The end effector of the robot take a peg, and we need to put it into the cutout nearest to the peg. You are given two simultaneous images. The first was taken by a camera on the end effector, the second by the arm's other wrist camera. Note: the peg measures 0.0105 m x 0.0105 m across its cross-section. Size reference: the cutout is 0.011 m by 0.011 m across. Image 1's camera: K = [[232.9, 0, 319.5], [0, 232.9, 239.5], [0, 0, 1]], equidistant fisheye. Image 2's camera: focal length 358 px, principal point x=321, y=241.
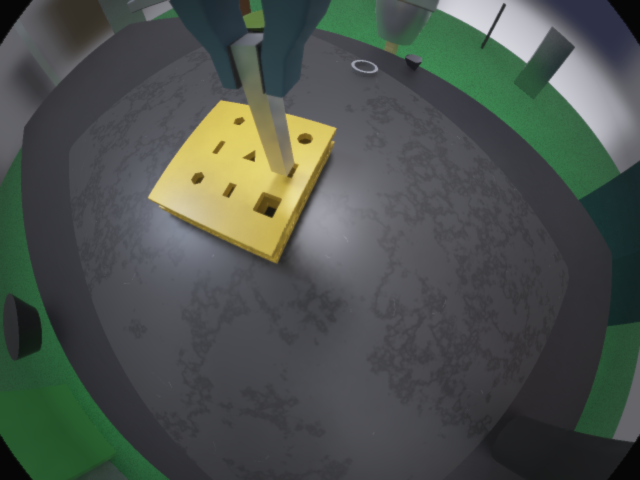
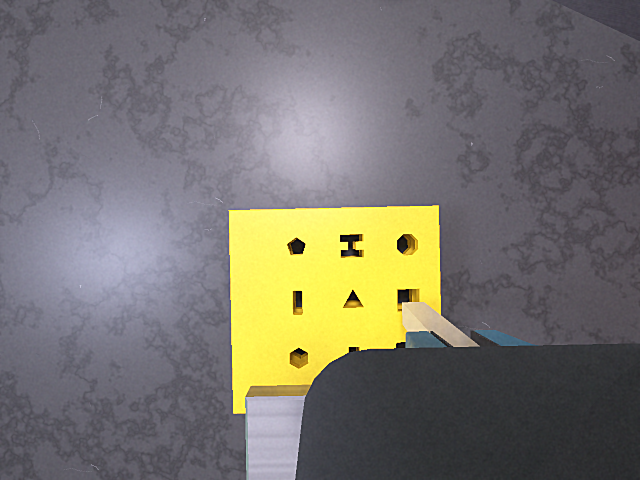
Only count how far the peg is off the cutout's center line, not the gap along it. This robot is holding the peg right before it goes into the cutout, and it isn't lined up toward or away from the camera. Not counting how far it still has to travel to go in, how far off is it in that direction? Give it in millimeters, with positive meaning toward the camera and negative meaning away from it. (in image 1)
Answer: +4.1 mm
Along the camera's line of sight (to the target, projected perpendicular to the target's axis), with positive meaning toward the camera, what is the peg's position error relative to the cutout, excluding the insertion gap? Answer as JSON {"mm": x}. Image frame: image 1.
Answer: {"mm": 4.1}
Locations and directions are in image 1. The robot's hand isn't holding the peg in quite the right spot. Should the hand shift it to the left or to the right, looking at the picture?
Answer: It should shift it to the right.
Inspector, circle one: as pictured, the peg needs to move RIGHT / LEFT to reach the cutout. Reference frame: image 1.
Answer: Right
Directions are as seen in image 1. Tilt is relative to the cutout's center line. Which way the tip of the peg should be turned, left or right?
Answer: It should be turned to the left.
